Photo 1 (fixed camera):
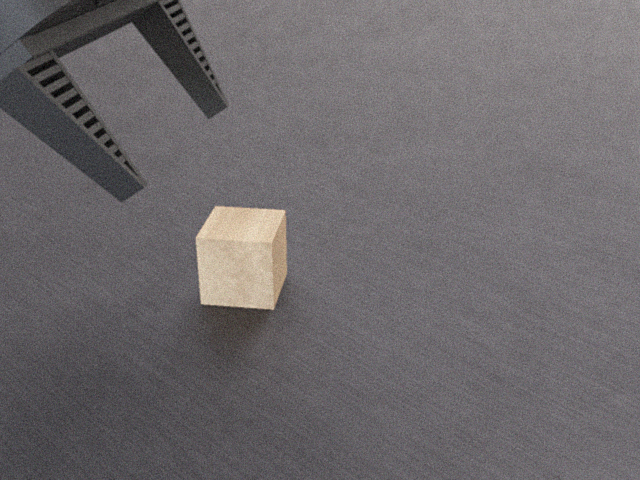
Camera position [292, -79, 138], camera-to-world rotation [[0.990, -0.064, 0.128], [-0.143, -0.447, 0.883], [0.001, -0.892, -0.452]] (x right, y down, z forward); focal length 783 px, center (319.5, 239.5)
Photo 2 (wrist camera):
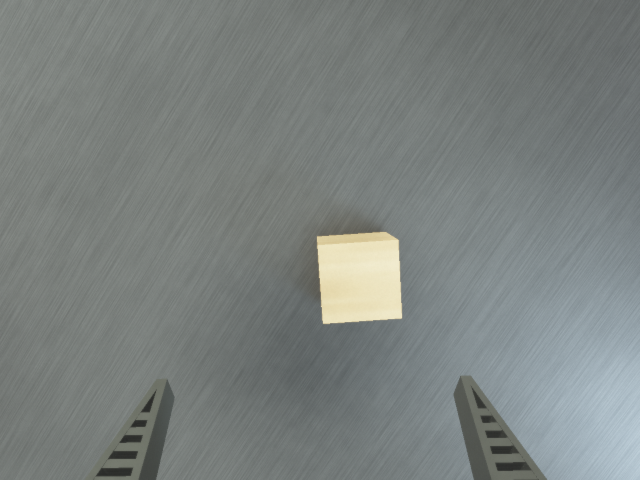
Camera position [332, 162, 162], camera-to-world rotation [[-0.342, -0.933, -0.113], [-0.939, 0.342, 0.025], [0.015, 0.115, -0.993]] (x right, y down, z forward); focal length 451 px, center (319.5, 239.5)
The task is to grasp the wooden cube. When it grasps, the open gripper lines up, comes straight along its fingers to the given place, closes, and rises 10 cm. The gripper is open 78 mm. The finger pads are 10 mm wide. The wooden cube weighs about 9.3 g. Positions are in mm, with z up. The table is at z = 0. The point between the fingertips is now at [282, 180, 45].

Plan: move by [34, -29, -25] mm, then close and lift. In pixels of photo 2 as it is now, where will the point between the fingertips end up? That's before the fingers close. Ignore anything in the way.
[362, 225]

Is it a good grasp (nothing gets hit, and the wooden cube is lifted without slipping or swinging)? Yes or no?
Yes

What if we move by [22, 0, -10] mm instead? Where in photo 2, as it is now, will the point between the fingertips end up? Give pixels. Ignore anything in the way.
[288, 304]

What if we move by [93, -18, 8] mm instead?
[250, 15]

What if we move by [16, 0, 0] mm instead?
[293, 332]
